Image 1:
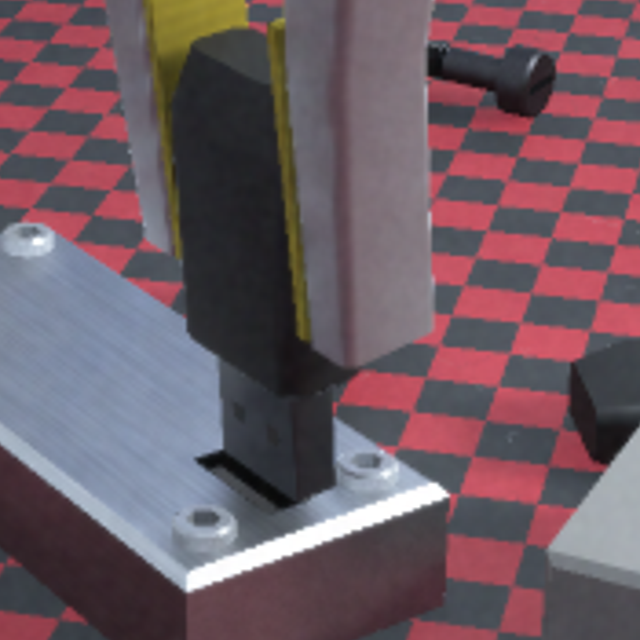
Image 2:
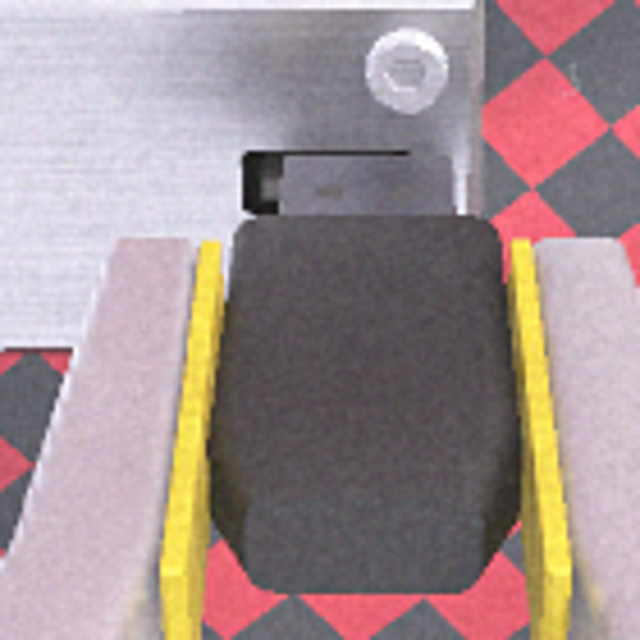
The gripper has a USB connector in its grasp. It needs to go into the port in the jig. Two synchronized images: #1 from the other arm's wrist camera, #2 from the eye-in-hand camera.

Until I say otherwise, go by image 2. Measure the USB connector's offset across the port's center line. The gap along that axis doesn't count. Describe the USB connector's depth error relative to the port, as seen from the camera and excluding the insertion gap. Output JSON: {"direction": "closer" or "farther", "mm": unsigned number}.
{"direction": "closer", "mm": 1.1}

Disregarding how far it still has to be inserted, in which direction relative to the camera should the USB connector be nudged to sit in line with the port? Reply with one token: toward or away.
away

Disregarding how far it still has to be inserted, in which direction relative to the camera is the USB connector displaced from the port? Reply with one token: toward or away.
toward

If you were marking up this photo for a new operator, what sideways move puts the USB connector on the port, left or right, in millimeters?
Left, 2.9 mm

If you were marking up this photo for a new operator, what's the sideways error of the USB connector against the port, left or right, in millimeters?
Right, 2.9 mm

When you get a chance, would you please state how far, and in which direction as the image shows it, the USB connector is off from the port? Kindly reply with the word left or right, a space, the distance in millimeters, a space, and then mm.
right 2.9 mm

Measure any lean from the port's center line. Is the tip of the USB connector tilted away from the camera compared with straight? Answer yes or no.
no

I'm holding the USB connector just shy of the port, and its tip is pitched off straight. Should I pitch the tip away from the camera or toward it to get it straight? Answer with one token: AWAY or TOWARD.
AWAY
